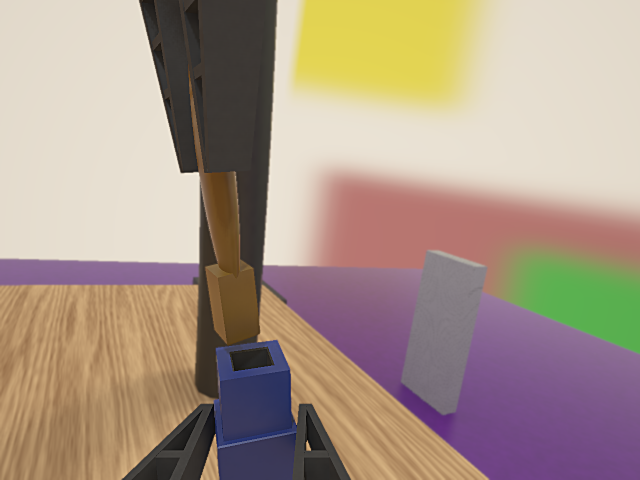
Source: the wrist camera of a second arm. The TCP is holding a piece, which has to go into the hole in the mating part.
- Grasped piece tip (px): (237, 332)
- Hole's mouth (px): (251, 358)
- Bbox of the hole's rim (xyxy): [231, 347, 272, 370]
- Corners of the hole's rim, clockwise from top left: (231, 352), (266, 347), (272, 364), (234, 370)
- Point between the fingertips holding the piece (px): (212, 172)
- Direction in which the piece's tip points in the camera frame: [0.05, 0.95, 0.31]

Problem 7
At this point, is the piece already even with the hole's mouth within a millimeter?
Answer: No
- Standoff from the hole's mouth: 5.2 mm
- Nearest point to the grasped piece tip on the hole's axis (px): (250, 338)
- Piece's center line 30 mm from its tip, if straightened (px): (231, 214)
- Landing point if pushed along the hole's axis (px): (238, 351)

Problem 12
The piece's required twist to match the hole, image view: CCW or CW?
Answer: CW

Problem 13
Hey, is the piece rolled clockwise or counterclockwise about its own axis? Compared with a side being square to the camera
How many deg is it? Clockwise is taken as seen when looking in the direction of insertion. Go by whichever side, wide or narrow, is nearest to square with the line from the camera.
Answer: Counterclockwise, 19°

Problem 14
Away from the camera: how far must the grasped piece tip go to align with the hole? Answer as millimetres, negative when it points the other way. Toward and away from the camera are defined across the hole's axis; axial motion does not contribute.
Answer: -3.9

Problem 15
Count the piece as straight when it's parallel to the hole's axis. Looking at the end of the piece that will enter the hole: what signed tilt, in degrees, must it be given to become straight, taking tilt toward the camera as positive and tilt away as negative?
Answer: 4°

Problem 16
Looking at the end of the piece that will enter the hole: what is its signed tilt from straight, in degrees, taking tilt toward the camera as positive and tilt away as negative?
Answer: -4°
